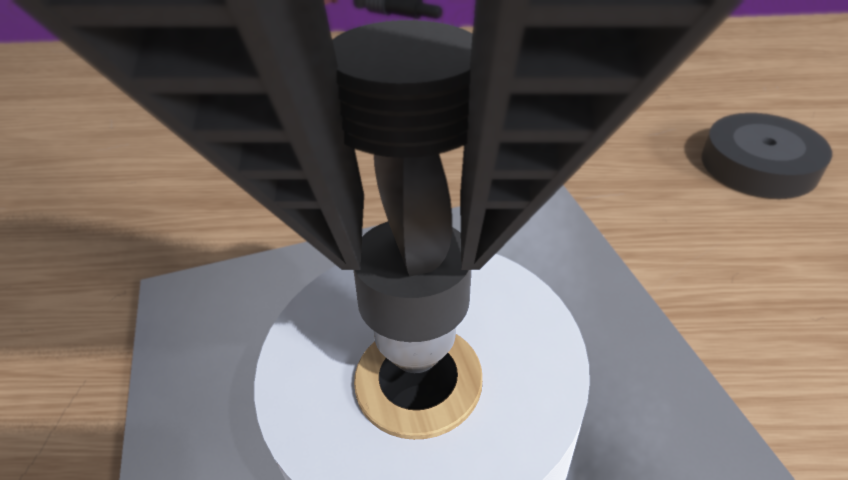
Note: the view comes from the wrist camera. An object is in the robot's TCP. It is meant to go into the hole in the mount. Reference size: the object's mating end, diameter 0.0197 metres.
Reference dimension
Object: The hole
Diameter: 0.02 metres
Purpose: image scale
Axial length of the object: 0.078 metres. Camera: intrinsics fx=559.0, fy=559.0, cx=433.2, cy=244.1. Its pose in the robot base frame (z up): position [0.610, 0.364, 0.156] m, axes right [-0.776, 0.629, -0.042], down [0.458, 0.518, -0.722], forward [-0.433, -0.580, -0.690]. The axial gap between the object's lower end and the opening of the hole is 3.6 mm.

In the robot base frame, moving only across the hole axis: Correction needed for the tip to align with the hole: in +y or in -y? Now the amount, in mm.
2.9 mm +y
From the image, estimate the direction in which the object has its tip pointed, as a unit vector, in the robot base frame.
[0.06, 0.01, -1.00]
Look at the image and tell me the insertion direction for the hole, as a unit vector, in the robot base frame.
[0.00, 0.00, -1.00]
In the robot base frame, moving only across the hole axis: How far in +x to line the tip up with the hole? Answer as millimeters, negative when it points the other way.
1.8
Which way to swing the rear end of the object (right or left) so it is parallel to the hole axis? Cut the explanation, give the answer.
left
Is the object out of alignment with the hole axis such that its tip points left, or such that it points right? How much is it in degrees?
2.7 degrees left
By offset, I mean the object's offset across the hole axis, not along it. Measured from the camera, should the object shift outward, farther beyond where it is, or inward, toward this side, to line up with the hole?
Inward
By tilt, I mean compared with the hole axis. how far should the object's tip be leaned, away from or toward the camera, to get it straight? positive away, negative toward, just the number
+2.4°
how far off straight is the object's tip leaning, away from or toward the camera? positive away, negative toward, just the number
-2.4°
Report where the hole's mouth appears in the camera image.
(418, 374)
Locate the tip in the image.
(415, 354)
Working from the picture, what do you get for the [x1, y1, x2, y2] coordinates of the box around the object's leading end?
[393, 337, 437, 373]
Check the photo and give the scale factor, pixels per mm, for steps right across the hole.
4.0
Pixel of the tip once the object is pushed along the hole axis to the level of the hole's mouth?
(416, 363)
